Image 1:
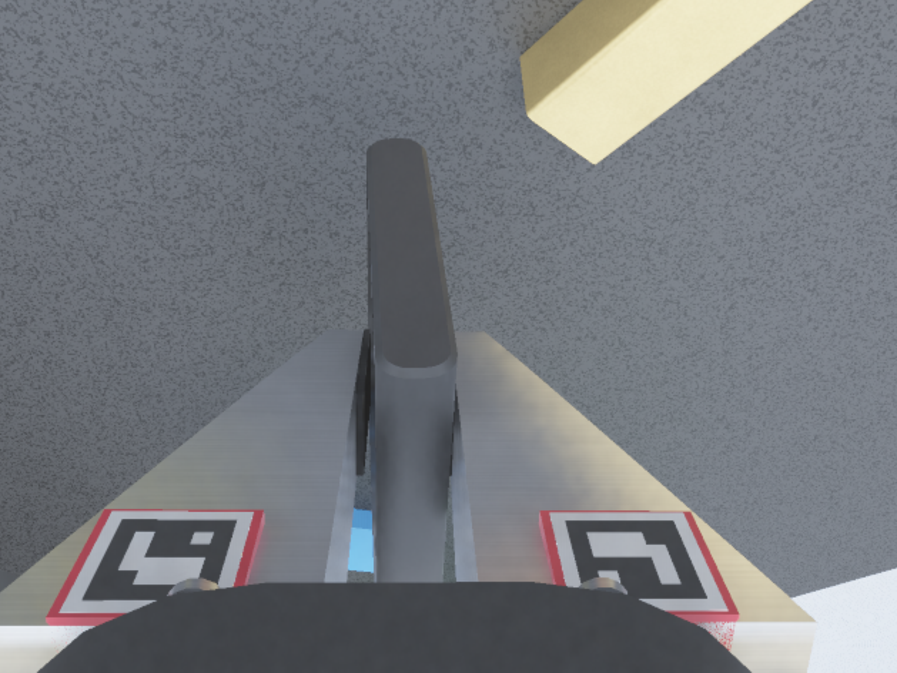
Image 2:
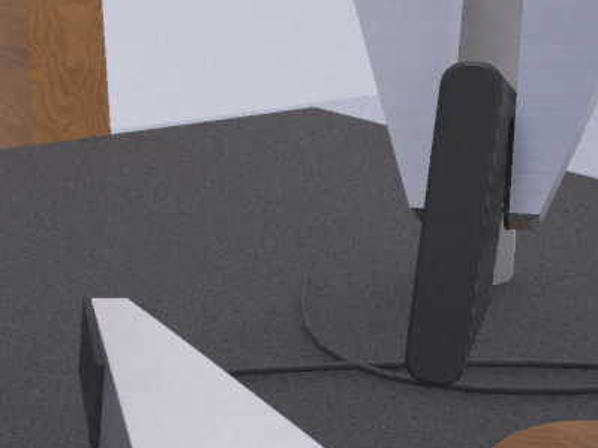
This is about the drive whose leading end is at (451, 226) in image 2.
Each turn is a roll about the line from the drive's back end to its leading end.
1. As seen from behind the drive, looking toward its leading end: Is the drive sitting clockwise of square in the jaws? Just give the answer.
no

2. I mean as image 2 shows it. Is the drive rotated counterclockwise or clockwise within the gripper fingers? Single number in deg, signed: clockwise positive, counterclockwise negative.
4

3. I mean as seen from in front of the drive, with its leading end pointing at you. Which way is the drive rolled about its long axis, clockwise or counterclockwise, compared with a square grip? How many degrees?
clockwise, 4°
